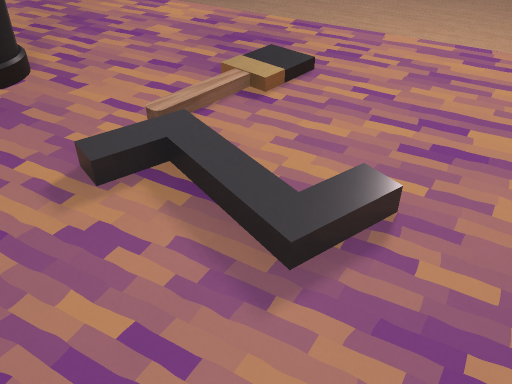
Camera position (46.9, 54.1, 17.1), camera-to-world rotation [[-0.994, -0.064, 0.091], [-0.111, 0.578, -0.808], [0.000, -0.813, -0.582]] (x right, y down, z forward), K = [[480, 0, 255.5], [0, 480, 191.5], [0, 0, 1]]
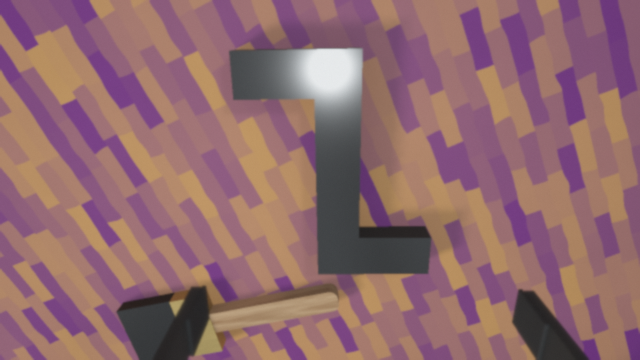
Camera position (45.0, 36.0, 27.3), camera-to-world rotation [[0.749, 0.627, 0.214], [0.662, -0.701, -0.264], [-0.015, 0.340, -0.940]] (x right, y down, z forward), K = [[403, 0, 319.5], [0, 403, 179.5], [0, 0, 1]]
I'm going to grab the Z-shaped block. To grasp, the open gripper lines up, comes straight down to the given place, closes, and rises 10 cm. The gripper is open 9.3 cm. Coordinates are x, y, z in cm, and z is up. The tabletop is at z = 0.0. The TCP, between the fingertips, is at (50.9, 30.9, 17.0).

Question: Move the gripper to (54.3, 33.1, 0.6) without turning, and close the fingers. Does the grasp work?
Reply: No.
